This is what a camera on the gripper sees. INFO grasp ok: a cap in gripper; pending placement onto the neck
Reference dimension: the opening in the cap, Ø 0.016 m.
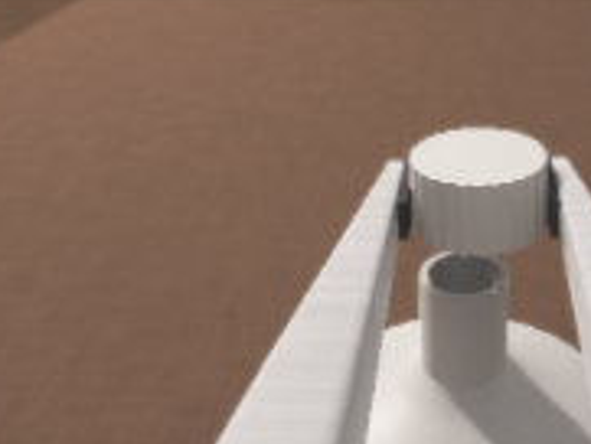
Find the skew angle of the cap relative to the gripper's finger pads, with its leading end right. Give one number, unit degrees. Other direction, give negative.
0
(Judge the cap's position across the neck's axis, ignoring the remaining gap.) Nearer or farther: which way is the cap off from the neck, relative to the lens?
Farther
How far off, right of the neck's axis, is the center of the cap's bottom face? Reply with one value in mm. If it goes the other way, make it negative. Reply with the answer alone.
2
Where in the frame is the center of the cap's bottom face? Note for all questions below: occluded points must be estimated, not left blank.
[479, 220]
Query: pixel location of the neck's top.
[464, 272]
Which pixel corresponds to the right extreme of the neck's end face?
[509, 273]
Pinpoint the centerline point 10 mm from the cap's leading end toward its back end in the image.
[478, 163]
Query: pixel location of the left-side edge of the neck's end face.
[420, 271]
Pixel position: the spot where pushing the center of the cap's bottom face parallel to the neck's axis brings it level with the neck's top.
[478, 266]
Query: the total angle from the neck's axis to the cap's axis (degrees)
2°
